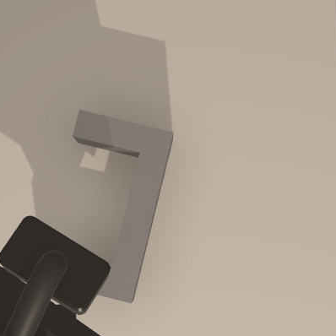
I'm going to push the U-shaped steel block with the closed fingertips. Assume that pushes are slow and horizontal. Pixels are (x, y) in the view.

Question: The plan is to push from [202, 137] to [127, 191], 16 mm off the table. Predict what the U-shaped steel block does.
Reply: It slides, and turns counterclockwise by about 25° (seen from above).
